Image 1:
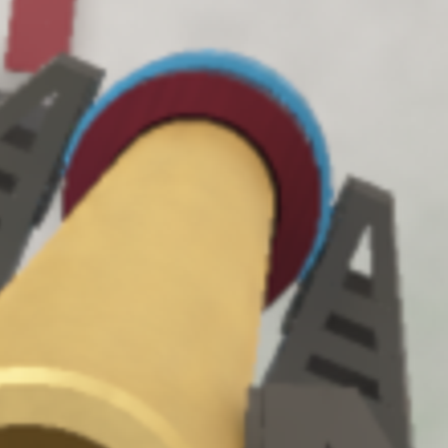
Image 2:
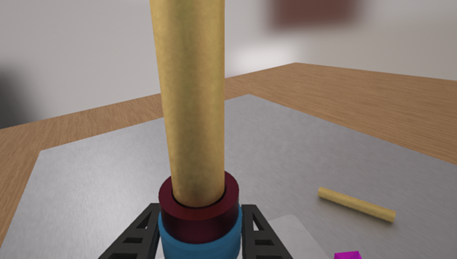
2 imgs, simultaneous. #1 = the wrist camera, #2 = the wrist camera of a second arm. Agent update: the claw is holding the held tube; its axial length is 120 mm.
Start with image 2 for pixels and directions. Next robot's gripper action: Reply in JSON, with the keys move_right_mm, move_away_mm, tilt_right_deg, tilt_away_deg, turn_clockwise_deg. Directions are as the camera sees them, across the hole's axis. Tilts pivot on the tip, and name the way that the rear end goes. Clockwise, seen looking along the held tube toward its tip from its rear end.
{"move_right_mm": 0.1, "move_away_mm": 0.2, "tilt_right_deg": 0, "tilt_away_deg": 1, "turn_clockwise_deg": 0}
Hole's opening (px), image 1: (191, 202)
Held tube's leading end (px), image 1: (189, 204)
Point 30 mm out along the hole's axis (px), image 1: (173, 242)
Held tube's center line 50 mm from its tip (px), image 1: (152, 288)
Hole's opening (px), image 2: (199, 188)
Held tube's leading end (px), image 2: (199, 188)
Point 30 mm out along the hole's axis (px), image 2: (194, 115)
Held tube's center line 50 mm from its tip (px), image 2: (190, 47)
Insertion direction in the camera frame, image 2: [-0.01, 0.90, 0.44]
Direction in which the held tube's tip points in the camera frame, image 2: [-0.01, 0.89, 0.45]
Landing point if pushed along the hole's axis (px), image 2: (199, 189)
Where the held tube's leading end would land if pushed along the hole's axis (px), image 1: (190, 204)
